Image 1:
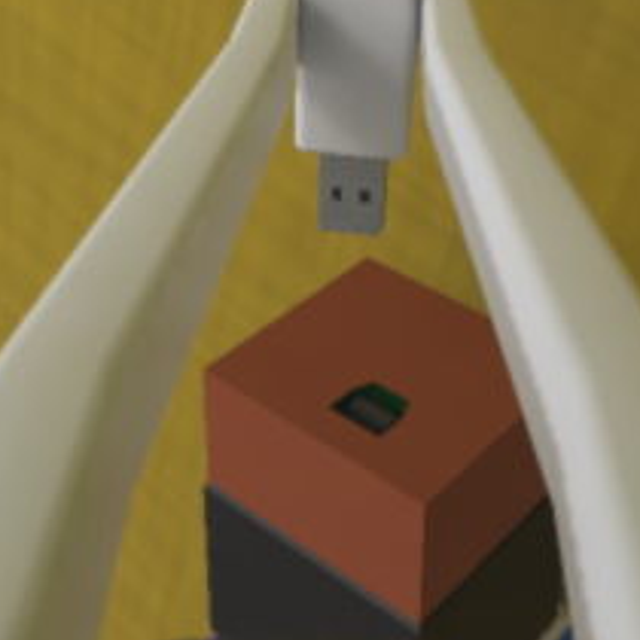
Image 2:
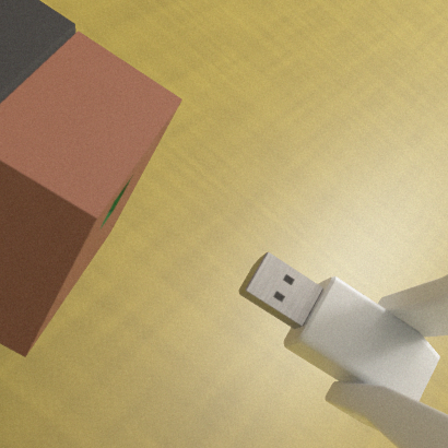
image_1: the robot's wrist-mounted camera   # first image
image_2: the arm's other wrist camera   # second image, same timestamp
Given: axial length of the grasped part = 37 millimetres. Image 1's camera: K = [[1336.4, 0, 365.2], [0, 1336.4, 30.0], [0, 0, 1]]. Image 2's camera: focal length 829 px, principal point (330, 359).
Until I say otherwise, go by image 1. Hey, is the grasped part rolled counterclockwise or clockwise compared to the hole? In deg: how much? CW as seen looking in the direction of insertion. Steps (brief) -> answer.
Across its tip, its midline runs from (322, 215) to (384, 221)
Matched to the hole, that would run from (329, 207) to (377, 230)
So it's rolled about 33° counterclockwise
So: 33 degrees counterclockwise
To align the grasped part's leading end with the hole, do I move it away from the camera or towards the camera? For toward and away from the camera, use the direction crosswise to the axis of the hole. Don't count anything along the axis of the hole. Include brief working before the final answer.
Image 1: tip at (353, 218), hole at (373, 406)
Image 2: tip at (250, 274), hole at (115, 204)
Let g be the gap along the axis, d the offset away from image 1's camera, and s the offset to the right in image 1
s ≈ -3.0 mm
In image 1 it looks 22.8 mm out along the axis: 0.75 g + 0.66 d + 0.01 s = 22.8
In image 2 it looks 25.5 mm out along the axis: 1.0 g + 0.06 d - 0.01 s = 25.5
Solving: g = 25.1 mm, d = 6.1 mm
So: Towards
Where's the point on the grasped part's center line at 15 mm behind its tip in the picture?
(357, 114)
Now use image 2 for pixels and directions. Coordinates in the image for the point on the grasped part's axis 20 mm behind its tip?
(343, 333)
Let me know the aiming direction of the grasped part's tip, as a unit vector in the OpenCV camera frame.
[-0.82, -0.51, -0.26]
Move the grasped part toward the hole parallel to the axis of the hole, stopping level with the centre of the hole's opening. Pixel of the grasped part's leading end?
(122, 195)
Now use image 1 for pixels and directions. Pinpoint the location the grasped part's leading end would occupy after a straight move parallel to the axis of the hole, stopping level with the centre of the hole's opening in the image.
(351, 376)
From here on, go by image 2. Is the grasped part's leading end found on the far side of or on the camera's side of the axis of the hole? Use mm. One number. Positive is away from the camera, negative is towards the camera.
6.4
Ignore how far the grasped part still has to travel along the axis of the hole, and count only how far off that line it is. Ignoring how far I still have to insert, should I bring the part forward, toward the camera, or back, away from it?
I should bring it forward.
